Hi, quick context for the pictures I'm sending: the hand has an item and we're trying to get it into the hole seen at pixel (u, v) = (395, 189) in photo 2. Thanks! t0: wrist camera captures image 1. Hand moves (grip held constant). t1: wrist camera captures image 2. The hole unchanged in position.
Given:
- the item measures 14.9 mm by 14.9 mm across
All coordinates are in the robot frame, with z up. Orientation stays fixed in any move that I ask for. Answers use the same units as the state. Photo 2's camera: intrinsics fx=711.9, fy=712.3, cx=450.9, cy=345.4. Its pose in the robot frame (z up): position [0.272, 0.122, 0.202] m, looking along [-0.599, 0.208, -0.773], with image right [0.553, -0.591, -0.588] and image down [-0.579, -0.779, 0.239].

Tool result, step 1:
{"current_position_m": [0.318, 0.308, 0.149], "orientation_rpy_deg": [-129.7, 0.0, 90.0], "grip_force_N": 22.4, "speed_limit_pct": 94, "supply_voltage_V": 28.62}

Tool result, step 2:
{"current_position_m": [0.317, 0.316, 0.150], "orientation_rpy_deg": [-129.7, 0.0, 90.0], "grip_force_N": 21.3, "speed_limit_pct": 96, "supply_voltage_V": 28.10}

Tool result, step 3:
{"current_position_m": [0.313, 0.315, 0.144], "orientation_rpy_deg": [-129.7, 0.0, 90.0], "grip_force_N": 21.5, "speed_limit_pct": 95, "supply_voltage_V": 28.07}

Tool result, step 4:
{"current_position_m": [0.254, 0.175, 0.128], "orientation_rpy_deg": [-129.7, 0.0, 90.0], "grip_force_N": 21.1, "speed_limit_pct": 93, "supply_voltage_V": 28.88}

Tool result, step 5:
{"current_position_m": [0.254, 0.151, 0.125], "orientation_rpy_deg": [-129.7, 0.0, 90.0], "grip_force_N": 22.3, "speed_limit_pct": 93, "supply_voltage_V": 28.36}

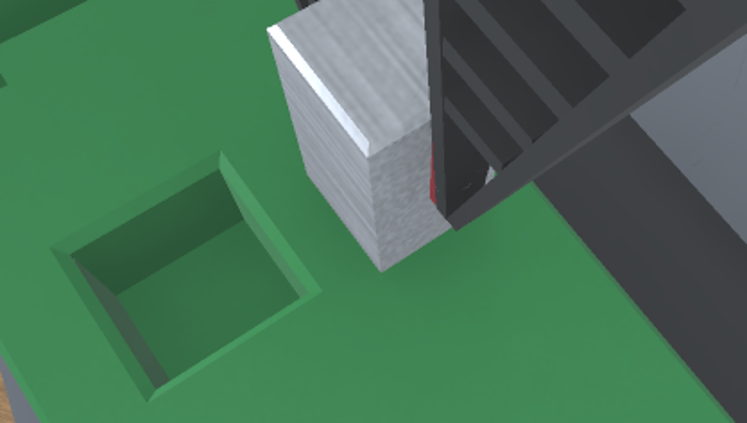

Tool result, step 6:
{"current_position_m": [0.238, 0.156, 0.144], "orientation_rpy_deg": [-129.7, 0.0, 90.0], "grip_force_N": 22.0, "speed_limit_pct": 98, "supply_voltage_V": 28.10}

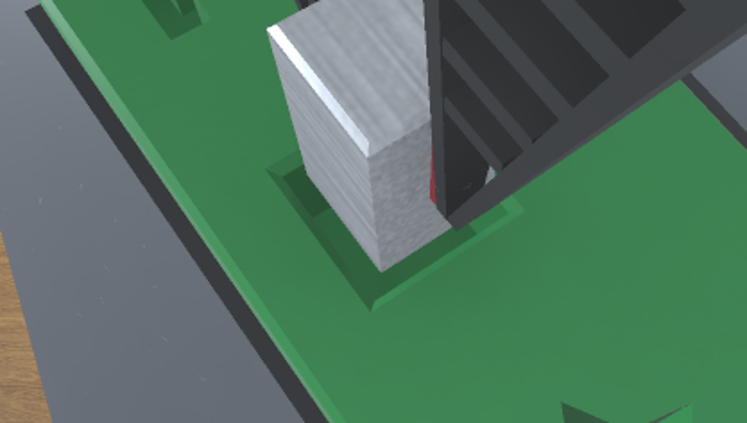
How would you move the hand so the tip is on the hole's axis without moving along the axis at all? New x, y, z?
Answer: [0.238, 0.157, 0.144]

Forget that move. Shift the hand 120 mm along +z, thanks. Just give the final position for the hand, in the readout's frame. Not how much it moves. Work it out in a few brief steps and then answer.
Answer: Now at [0.238, 0.156, 0.144]
Move by [0.000, 0.000, 0.120]
x: 0.238 + 0.000 = 0.238
y: 0.156 + 0.000 = 0.156
z: 0.144 + 0.120 = 0.264
Answer: [0.238, 0.156, 0.264]
